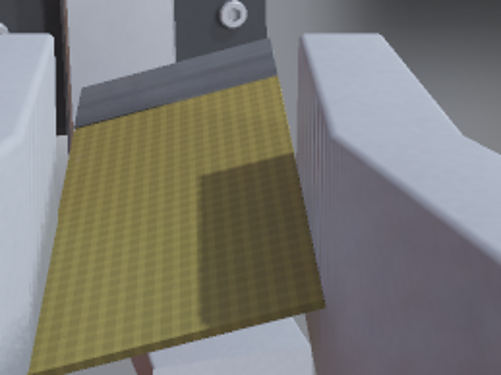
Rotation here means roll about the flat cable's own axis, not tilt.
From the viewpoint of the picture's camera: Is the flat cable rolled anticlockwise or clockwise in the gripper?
Anticlockwise
